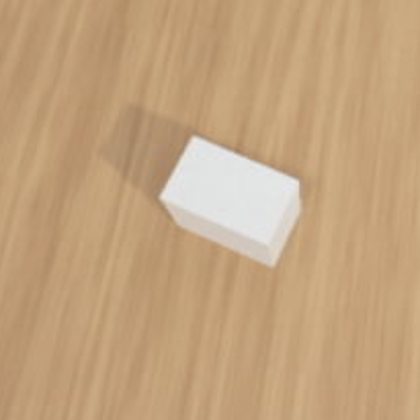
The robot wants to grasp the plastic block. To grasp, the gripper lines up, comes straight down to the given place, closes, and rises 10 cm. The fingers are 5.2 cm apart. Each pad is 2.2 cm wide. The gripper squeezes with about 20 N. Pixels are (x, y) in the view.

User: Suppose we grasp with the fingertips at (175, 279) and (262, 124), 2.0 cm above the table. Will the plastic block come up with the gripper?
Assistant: Yes
